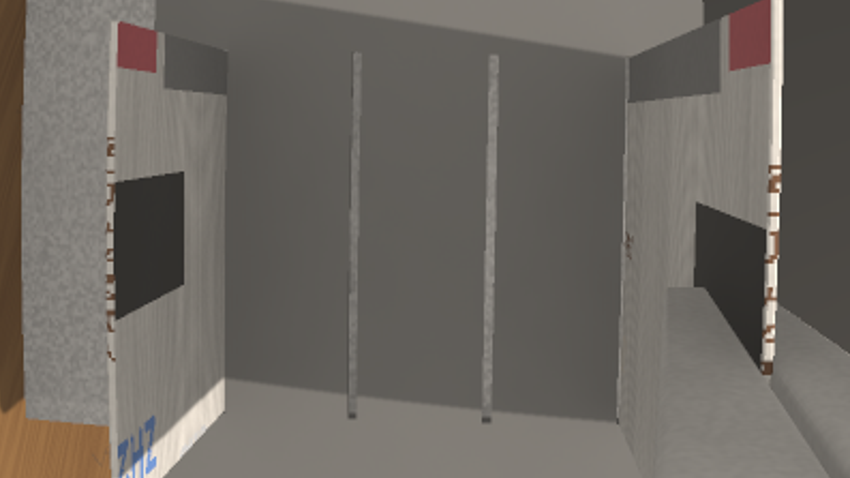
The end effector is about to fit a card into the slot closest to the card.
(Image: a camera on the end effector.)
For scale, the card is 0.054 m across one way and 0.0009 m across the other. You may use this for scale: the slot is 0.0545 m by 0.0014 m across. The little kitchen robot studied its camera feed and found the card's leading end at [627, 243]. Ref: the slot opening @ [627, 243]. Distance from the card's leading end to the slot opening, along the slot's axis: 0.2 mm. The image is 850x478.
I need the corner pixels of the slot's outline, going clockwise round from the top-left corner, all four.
[626, 63], [635, 63], [625, 418], [616, 418]

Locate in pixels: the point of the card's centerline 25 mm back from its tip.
[651, 264]

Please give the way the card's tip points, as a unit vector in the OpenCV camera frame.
[0.00, 0.03, 1.00]

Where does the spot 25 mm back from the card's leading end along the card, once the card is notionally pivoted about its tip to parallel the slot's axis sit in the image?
[651, 264]

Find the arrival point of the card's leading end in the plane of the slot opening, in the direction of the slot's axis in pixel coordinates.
[627, 243]

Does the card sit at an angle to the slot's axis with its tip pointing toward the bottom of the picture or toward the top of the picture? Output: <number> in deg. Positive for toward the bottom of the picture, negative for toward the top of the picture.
0

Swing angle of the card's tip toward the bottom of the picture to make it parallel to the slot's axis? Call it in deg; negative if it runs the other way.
0

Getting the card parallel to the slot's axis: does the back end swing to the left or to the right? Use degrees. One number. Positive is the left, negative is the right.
0
